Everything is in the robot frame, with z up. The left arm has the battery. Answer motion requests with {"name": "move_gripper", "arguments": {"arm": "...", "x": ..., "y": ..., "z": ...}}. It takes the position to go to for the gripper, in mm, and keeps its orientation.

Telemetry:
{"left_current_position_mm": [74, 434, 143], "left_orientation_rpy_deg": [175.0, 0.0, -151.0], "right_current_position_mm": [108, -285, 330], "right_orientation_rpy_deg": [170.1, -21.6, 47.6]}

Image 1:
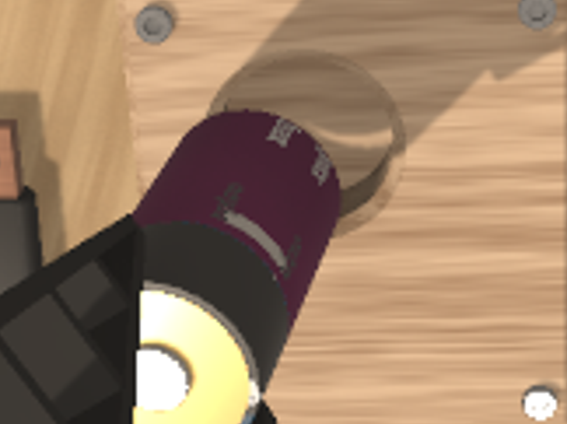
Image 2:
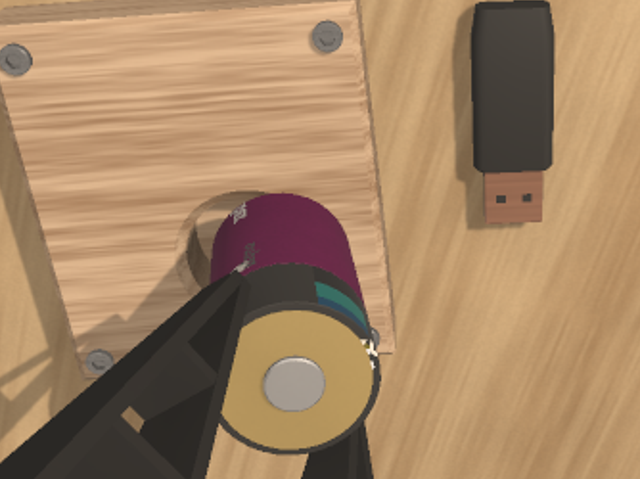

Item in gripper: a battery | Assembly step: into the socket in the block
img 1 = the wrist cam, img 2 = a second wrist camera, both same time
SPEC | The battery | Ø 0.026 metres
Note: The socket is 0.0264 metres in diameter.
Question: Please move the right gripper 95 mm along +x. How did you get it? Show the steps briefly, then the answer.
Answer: Now at [108, -285, 330]
Move by [95, 0, 0]
x: 108 + 95 = 203
y: -285 + 0 = -285
z: 330 + 0 = 330
Answer: {"name": "move_gripper", "arguments": {"arm": "right", "x": 203, "y": -285, "z": 330}}
